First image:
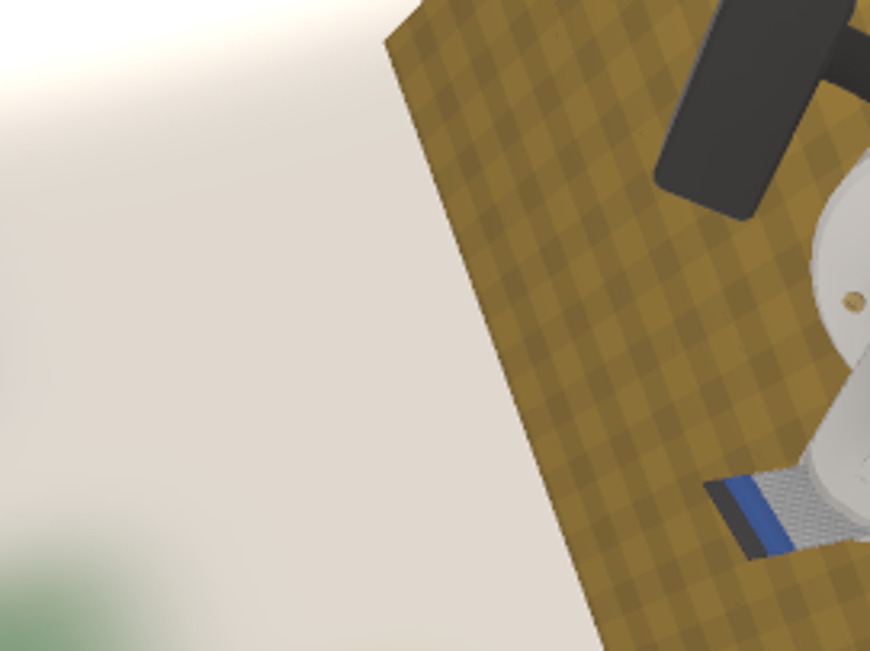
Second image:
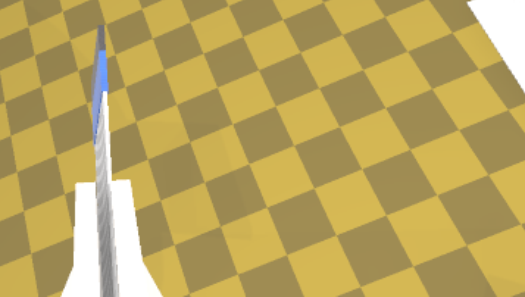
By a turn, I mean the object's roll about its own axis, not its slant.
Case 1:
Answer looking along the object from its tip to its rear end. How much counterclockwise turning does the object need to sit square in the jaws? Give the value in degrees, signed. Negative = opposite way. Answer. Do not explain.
-5

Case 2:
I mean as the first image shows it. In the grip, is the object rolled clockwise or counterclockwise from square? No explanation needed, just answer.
counterclockwise

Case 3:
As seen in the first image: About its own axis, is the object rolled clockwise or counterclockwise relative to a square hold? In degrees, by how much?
counterclockwise, 5°

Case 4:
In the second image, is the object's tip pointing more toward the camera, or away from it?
away
